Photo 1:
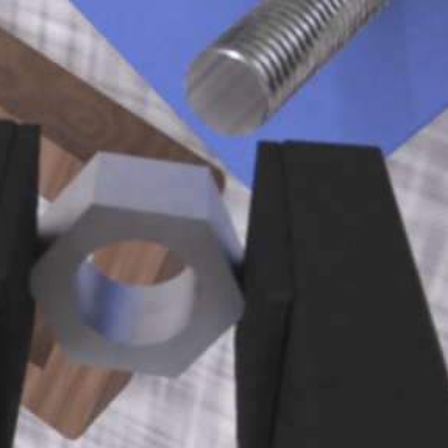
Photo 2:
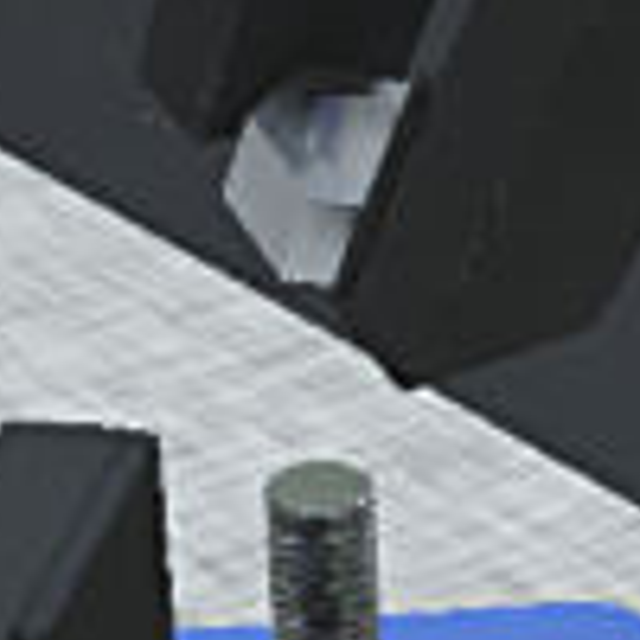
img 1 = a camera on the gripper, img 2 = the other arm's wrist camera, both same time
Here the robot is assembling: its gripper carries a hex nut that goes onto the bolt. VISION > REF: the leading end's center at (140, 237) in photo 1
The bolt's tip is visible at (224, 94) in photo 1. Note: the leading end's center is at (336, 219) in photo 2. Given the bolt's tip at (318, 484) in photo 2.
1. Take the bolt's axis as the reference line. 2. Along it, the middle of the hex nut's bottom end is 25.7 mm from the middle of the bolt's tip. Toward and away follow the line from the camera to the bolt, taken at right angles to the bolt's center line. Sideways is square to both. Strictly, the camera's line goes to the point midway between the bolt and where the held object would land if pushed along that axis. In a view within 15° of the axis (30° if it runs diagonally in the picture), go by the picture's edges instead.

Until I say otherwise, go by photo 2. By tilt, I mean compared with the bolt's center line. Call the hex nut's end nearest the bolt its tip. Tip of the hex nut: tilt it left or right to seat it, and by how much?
Right by 17°
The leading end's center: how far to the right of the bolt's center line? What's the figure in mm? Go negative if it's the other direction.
2.3
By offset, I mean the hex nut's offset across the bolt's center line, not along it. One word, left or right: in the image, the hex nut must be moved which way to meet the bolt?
left
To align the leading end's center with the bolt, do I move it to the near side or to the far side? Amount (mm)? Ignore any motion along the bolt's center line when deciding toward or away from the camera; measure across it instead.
far side, 4.2 mm
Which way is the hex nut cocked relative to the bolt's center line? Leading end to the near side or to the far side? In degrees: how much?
far side, 21°
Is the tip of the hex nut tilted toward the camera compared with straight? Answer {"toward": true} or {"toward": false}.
{"toward": false}
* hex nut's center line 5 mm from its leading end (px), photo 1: (137, 269)
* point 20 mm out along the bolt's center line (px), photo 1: (125, 183)
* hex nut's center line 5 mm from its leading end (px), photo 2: (354, 173)
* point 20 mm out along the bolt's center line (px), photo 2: (309, 268)
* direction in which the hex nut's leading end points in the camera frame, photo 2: [-0.34, 0.62, 0.71]
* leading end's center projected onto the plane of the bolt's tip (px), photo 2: (347, 506)
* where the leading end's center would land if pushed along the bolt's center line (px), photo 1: (267, 114)
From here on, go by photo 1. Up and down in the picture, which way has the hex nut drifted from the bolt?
Down
